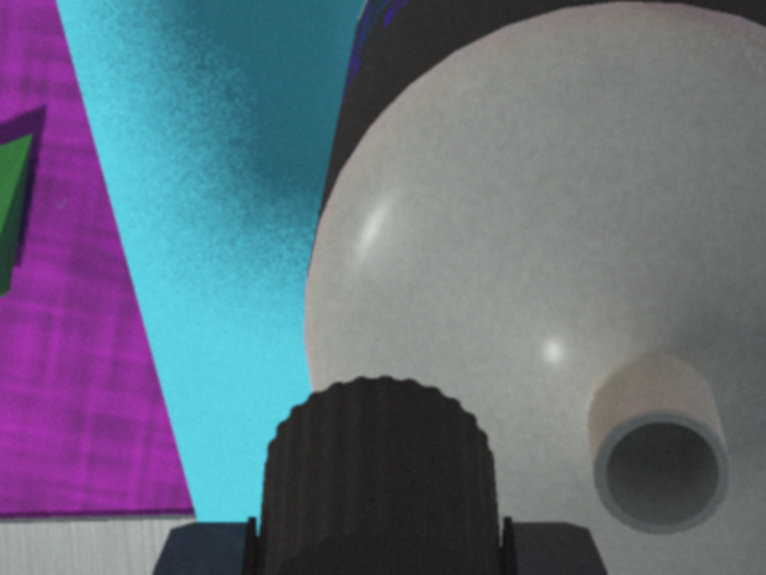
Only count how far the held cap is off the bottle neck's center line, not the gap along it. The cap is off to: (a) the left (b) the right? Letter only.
a

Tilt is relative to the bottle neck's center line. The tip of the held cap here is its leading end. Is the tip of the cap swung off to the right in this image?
No.

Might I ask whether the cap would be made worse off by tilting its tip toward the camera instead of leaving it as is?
Yes

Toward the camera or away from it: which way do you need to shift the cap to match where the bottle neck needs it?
Away

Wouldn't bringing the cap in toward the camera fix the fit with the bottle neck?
No

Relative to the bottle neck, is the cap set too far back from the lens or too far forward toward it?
Too far forward toward the lens, 4.1 mm.
